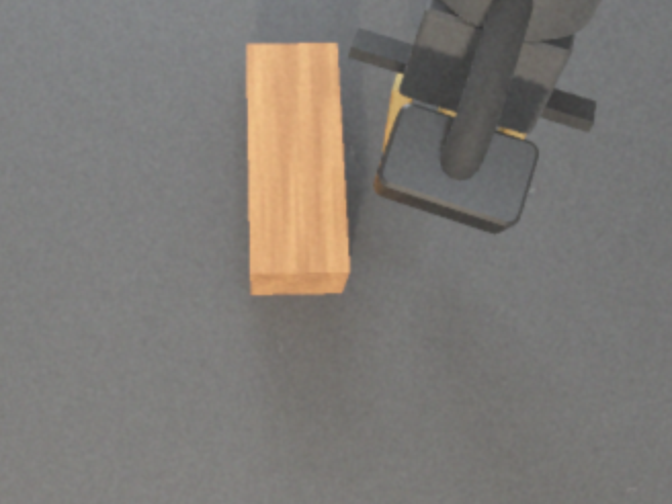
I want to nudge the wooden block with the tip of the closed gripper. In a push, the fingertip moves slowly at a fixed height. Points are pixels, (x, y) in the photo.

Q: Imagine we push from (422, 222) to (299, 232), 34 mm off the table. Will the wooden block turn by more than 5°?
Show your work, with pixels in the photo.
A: In the photo, it goes mostly left.
The center of mass is at (294, 168). Projected to the push's height, it's at (295, 157).
The push's line passes below the center of mass.
Pushing left, below the center of mass, turns it clockwise.
Answer: Yes.
